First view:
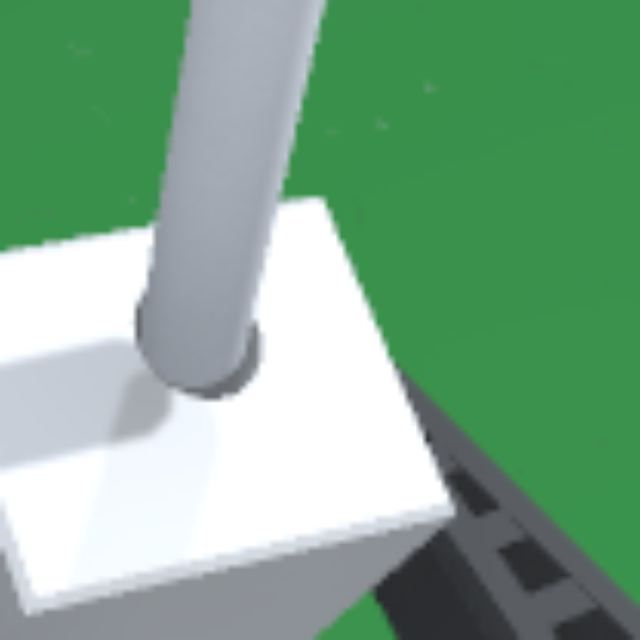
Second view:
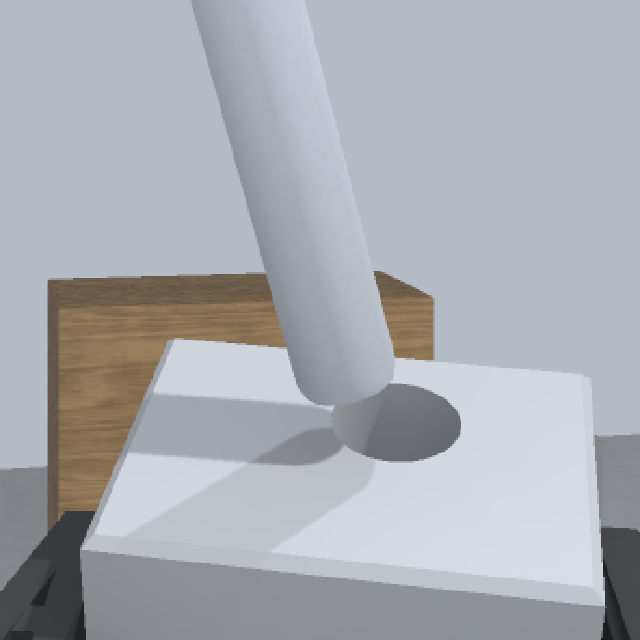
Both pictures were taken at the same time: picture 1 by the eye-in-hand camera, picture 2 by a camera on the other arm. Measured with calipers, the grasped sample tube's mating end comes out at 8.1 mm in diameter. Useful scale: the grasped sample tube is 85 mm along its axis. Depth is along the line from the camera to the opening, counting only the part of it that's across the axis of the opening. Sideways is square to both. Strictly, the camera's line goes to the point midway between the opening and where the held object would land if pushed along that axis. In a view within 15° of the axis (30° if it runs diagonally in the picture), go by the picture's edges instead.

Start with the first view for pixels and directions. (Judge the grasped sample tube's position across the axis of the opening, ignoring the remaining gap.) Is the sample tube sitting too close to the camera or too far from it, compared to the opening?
Too close
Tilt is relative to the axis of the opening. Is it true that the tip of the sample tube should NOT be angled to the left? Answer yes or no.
no
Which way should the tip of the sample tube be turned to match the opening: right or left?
Left
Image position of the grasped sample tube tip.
(191, 343)
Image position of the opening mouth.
(198, 335)
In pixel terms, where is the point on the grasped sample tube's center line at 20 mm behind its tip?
(216, 215)
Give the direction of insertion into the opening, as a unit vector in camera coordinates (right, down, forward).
[-0.29, 0.55, 0.78]
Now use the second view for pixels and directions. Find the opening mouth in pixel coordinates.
(395, 421)
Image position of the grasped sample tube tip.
(348, 382)
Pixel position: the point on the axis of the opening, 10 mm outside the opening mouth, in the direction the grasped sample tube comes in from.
(400, 316)
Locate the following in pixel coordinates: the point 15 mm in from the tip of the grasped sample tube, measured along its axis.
(302, 208)
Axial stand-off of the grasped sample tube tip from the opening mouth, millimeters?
5.0 mm
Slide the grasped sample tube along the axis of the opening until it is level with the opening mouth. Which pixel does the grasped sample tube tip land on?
(347, 433)
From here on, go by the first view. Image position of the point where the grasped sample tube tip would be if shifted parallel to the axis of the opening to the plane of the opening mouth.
(167, 371)
